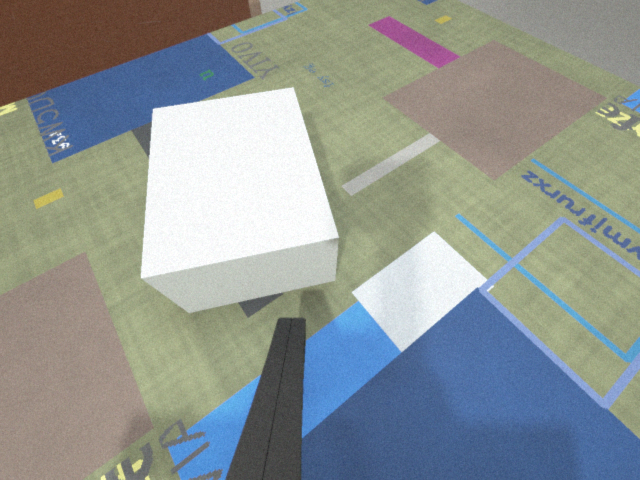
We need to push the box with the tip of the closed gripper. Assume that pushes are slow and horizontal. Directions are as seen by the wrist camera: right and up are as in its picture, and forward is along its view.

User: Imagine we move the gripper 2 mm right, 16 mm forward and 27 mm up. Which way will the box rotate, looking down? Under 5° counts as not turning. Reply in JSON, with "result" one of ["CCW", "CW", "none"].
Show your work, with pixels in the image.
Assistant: The push goes from [292, 325] to [302, 236].
In the image, it goes mostly up.
The center of mass is at [243, 194]. Projected to the push's height, it's at [240, 184].
The push's line passes right of the center of mass.
Pushing up, right of the center of mass, turns it counterclockwise.
Answer: {"result": "CCW"}
